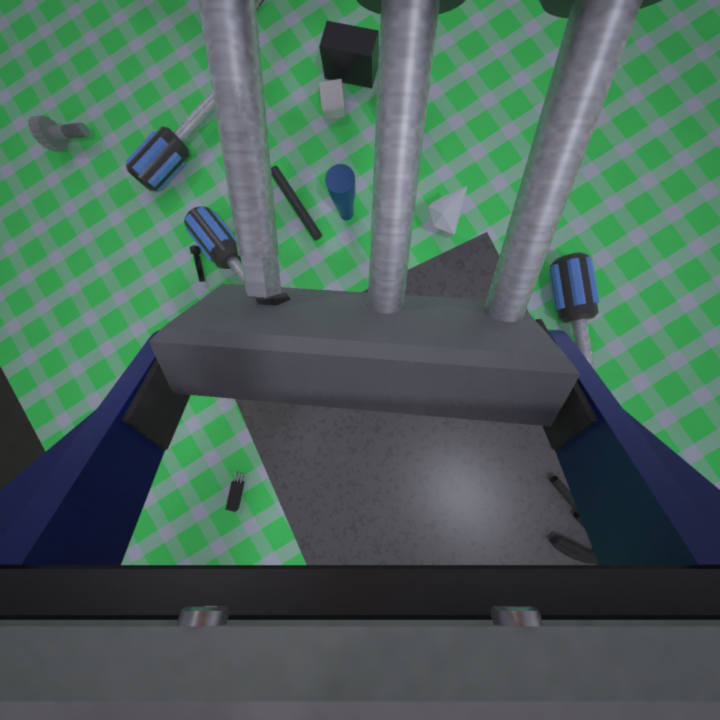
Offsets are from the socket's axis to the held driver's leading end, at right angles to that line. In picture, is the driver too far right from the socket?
No
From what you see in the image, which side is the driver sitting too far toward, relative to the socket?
The left
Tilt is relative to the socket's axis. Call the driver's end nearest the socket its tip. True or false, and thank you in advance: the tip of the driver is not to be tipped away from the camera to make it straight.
False
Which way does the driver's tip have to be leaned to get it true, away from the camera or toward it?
Away
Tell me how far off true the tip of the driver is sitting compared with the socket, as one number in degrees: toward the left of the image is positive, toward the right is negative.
2.1°
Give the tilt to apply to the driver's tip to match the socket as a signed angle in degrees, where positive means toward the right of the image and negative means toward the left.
+2.1°
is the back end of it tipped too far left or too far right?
right
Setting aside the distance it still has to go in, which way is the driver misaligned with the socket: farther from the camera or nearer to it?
Nearer
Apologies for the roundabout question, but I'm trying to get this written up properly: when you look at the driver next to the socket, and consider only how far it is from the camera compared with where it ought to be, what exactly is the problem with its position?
It's too close to the camera
